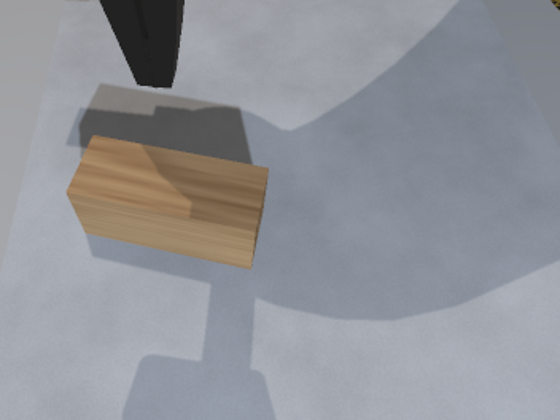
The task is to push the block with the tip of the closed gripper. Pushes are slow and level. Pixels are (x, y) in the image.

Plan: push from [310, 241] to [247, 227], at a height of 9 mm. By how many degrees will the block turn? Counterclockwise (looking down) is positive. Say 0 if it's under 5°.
0

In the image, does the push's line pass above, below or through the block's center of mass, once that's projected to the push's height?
Through it

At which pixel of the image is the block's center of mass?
[172, 202]
